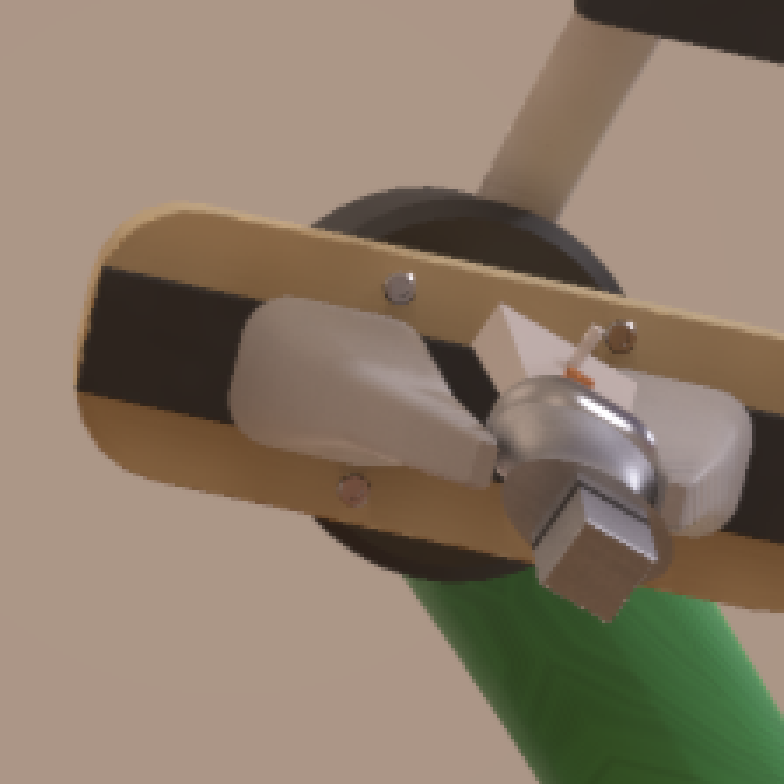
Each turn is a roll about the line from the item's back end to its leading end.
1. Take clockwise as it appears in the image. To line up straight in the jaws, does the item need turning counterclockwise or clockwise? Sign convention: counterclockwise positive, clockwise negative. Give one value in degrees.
19
